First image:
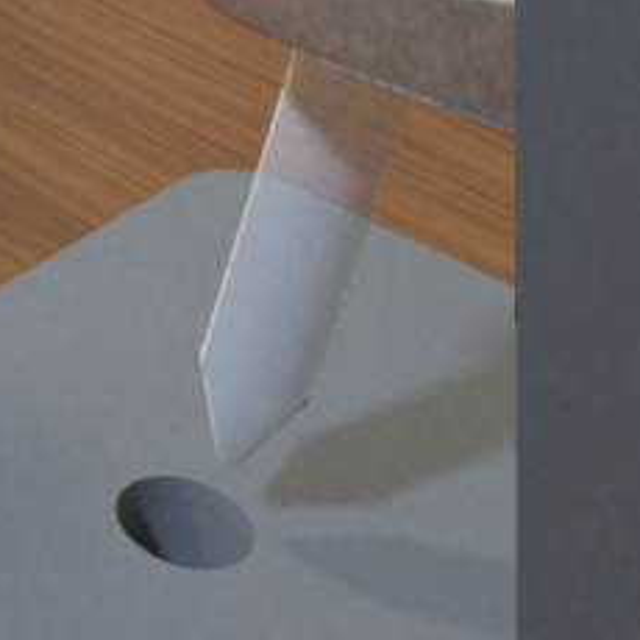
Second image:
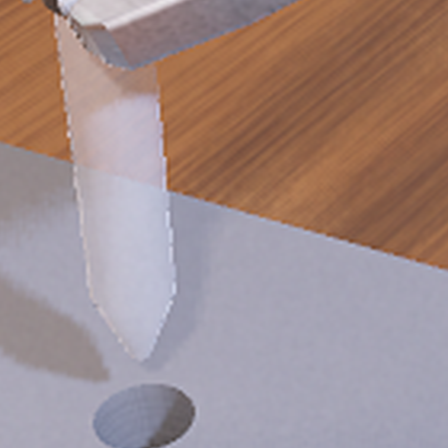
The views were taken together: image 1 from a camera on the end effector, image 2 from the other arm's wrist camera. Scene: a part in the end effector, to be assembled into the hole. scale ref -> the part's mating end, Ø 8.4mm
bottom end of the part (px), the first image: [230, 454]
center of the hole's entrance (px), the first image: [185, 521]
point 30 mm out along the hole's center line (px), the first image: [266, 166]
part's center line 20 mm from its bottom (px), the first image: [302, 230]
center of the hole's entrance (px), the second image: [144, 417]
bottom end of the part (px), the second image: [139, 353]
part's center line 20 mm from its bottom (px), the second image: [120, 180]
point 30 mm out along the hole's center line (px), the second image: [89, 171]
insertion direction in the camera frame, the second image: [0.04, 0.70, 0.72]
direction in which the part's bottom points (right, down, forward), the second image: [-0.03, 0.74, 0.67]
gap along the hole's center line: 7 mm
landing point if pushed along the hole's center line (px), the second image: [150, 404]
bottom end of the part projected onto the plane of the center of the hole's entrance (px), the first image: [212, 531]

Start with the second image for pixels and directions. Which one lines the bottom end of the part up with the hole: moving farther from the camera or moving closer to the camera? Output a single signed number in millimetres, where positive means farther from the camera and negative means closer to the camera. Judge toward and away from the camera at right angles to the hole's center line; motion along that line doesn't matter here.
-2

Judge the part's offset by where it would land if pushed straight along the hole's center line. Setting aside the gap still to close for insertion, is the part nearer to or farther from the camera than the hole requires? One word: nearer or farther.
farther

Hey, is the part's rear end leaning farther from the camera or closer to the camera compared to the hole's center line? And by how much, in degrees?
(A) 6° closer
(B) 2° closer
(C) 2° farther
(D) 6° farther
C

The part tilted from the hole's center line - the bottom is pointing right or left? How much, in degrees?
5° left

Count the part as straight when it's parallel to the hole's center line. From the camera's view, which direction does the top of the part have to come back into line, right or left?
Left
